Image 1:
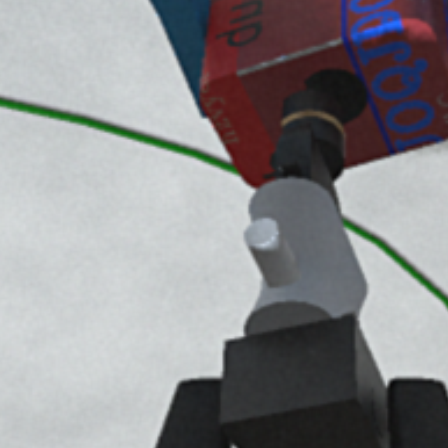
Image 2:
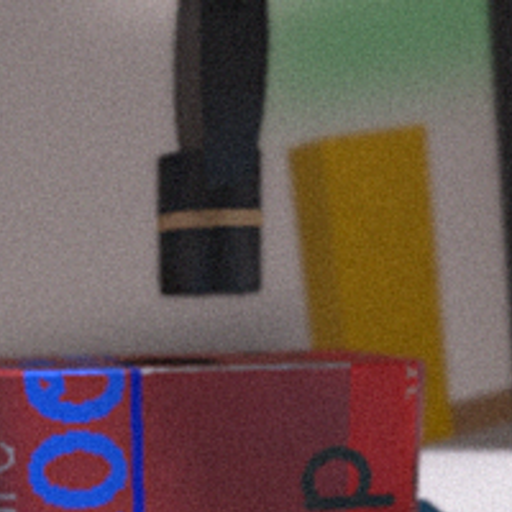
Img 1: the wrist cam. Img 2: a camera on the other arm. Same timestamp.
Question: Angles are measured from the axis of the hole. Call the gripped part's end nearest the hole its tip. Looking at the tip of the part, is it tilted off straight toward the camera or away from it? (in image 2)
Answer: Toward

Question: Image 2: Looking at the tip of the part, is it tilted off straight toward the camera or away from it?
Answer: Toward

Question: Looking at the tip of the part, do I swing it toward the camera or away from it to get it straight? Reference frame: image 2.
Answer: Away

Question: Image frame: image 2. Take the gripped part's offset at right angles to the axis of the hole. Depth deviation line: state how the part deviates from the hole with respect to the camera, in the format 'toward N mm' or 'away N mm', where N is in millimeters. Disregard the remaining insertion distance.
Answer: toward 1 mm

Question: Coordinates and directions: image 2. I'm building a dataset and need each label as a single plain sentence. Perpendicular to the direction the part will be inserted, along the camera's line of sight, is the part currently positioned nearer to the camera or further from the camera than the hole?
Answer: It is positioned nearer to the camera.

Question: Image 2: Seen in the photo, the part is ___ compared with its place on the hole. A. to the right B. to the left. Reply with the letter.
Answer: A
